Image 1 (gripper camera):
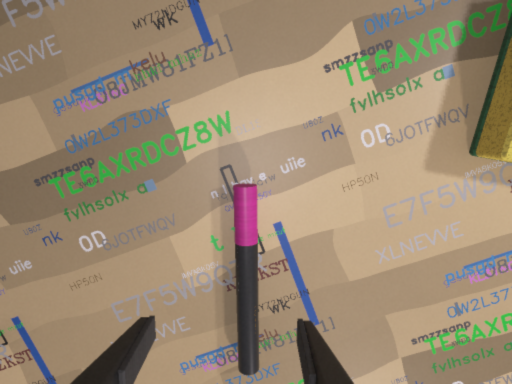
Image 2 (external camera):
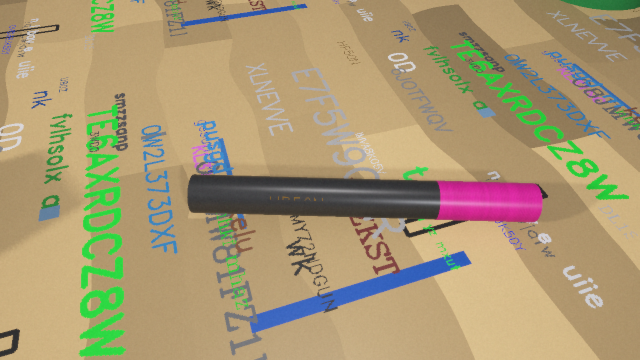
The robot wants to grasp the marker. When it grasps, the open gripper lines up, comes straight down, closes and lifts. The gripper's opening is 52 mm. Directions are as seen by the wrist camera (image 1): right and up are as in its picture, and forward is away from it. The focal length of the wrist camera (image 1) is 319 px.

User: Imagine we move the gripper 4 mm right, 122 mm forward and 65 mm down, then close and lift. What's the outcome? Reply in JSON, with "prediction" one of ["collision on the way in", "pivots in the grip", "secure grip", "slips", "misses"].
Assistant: {"prediction": "secure grip"}

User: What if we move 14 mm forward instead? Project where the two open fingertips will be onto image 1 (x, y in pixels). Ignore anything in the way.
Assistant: [166, 311] and [292, 314]

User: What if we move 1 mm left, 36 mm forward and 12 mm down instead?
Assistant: [177, 319] and [285, 321]

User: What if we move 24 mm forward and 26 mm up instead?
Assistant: [172, 244] and [289, 246]

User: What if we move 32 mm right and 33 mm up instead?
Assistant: [243, 237] and [384, 240]

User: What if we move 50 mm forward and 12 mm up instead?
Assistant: [185, 263] and [284, 265]

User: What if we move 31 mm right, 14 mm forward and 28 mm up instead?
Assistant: [240, 244] and [367, 247]
